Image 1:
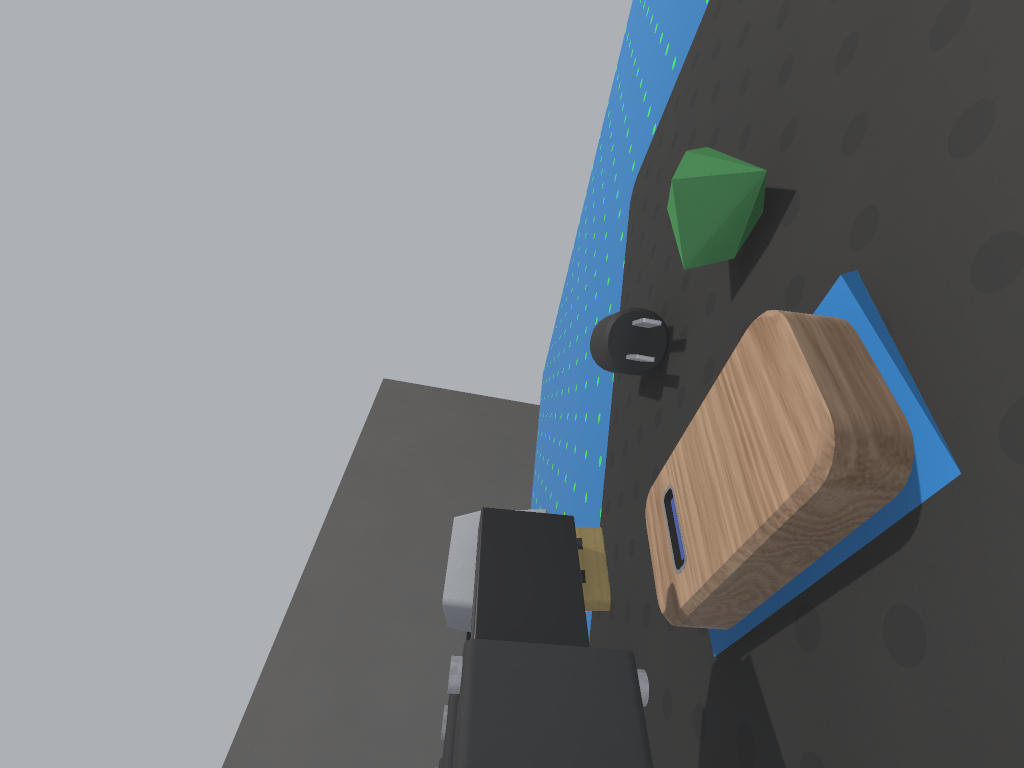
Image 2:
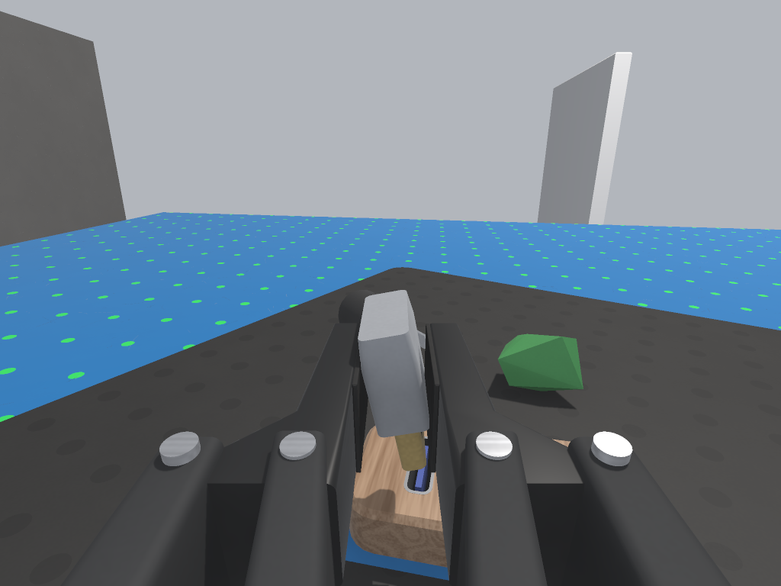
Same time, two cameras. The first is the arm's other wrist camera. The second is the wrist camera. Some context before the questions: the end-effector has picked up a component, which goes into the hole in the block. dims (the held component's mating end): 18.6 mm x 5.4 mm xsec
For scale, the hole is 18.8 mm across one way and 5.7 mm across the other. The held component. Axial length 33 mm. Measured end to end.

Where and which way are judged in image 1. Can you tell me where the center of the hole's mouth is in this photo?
[673, 527]
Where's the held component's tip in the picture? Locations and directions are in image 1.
[605, 566]
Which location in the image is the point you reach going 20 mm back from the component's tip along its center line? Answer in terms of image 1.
[513, 568]
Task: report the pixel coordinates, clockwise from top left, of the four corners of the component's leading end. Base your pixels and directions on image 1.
[602, 524], [611, 599], [610, 614], [600, 539]
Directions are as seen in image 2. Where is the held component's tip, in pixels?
[413, 440]
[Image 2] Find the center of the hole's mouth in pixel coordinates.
[422, 462]
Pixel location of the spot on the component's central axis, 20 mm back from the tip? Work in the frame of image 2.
[397, 368]
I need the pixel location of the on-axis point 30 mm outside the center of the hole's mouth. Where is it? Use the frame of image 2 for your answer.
[425, 368]
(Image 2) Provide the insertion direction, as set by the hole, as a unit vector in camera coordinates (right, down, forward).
[0.00, 0.92, 0.40]
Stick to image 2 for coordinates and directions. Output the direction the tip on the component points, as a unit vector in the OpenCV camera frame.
[0.19, 0.91, 0.36]
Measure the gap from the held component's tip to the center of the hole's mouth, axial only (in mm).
16.6
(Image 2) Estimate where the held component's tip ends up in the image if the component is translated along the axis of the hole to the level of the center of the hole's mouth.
[412, 492]
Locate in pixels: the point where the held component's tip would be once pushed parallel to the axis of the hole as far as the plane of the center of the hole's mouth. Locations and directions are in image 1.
[680, 572]
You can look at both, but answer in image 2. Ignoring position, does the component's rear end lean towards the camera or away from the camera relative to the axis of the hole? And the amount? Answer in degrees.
1° away
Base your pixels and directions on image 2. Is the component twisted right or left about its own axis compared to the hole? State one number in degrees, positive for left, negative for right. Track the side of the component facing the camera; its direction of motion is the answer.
-11
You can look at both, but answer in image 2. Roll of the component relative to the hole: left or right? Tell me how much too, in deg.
11° right
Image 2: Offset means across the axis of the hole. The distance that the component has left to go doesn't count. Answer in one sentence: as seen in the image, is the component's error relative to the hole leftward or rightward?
Its error is leftward.
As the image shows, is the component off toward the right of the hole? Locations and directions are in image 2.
No
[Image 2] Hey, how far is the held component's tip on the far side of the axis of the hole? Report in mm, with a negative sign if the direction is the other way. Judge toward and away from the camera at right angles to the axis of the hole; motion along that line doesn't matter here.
-9.9
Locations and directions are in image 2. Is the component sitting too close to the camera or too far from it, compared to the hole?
Too close
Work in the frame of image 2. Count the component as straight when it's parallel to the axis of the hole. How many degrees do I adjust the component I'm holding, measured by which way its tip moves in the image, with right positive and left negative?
-11°
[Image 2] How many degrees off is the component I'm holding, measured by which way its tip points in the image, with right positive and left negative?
11°
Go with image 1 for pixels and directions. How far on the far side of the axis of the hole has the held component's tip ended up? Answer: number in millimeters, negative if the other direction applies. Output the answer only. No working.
-3.6
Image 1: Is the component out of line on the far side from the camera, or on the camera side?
On the camera side, 3.6 mm.
